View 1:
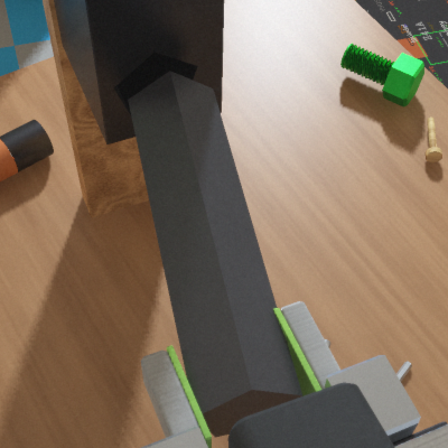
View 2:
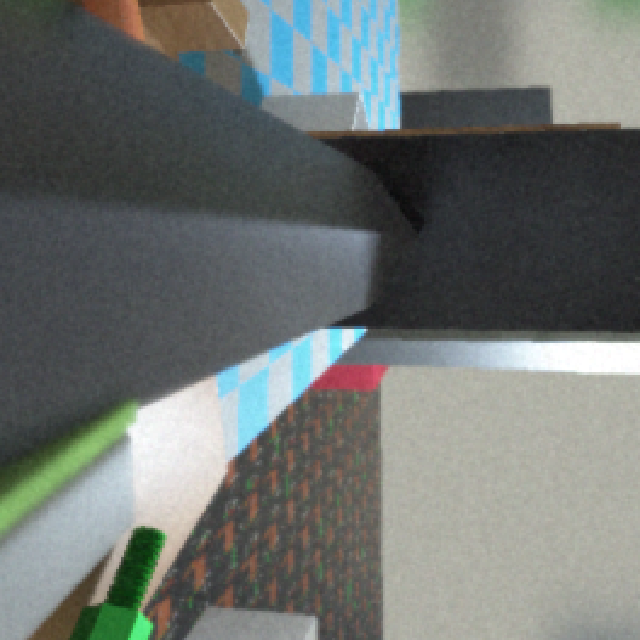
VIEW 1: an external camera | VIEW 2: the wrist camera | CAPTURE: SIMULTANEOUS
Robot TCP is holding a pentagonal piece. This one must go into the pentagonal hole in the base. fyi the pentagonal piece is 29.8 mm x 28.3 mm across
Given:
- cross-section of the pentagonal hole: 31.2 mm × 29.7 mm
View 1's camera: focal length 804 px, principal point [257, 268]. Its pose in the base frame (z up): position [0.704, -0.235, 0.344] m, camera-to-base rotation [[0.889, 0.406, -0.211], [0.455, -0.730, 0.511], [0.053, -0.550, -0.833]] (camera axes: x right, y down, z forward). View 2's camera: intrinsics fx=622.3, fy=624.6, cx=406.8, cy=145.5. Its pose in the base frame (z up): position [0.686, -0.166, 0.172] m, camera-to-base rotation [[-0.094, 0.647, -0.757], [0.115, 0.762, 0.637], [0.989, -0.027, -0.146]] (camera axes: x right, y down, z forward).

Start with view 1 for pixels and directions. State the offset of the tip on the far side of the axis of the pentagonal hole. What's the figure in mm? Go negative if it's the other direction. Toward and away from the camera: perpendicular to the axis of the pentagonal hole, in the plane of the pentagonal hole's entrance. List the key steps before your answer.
View 1: tip at [171, 104], pentagonal hole at [157, 87]
View 2: tip at [350, 237], pentagonal hole at [358, 223]
Let g be the gap along the axis, d the offset away from view 1's camera, and s the offset to the right in view 1
s ≈ 1.8 mm
In view 1 it looks 7.3 mm out along the axis: 0.73 g + 0.69 d = 7.3
In view 2 it looks 3.0 mm out along the axis: 0.26 g + 0.93 d + 0.24 s = 3.0
Solving: g = 10.0 mm, d = 0.0 mm
So: 0.0
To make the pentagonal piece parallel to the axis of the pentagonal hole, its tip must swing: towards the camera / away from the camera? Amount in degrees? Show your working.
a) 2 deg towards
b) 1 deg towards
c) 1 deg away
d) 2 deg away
If it were straight, the pentagonal piece would be seen about 48° from end-on
It's seen about 46° from end-on
Its rear end leans 48 - 46 = 2° towards the camera, so its tip points away from the camera
So: a
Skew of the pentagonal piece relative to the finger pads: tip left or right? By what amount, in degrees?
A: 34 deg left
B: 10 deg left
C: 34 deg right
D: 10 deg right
D
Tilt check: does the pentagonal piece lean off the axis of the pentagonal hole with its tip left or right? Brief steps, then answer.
Tip at [171, 104]
50 mm back along its center line: [199, 216]
If it were straight, that would be at [226, 209]
The difference has a component of 27.1 px left
At about 3.13 px/mm, that's 27.1 / 3.13 = 8.7 mm
Its rear end leans asin(8.7 / 50) = 10° that way, so its tip points right
So: Right
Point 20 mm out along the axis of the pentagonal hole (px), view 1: [177, 126]
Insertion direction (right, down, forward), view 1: [-0.40, -0.77, 0.49]
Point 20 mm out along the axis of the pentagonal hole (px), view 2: [336, 237]
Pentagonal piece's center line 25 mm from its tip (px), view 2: [317, 235]
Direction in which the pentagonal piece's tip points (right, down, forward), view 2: [0.16, 0.16, 0.98]
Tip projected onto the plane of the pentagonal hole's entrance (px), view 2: [360, 230]
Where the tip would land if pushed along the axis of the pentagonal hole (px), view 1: [161, 85]
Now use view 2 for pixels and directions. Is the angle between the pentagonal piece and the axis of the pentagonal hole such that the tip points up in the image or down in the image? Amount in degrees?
10 deg down
